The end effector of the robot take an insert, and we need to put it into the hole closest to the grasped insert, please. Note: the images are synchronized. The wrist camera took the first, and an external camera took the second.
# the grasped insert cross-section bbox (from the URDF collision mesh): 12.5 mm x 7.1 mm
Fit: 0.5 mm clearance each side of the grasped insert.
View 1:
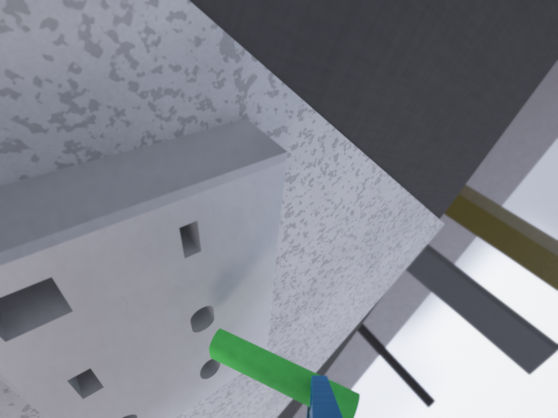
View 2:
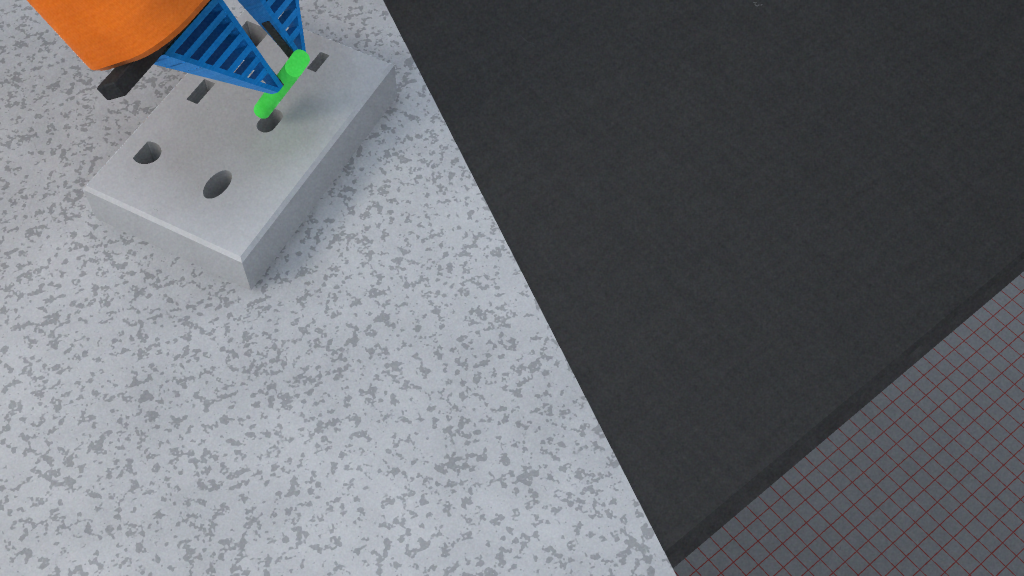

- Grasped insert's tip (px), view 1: (215, 343)
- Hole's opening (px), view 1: (202, 319)
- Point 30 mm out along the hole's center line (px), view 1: (253, 403)
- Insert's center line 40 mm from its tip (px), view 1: (340, 403)
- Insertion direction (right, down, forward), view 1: [-0.59, -0.58, 0.57]
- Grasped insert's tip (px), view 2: (265, 105)
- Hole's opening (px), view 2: (269, 120)
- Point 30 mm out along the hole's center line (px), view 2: (258, 71)
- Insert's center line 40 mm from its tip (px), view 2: (294, 66)
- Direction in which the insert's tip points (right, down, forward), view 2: [-0.47, 0.24, 0.85]
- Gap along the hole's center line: 9.3 mm
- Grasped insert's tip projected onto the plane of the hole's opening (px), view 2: (269, 120)
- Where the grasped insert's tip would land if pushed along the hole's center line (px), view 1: (201, 320)
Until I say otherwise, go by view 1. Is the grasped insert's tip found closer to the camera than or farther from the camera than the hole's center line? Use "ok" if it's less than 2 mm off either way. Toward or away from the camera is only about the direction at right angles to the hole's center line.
ok
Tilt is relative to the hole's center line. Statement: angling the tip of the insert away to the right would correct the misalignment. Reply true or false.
true
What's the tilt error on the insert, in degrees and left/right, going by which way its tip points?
30° left
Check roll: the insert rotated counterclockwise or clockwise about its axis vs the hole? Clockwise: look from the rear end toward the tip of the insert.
Counterclockwise
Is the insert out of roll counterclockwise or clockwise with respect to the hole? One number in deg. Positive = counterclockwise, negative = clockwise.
+4
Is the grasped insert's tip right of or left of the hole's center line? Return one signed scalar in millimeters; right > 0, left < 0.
-0.4
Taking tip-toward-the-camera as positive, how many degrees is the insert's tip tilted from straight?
8 degrees
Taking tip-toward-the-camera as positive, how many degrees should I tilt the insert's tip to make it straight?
-8 degrees
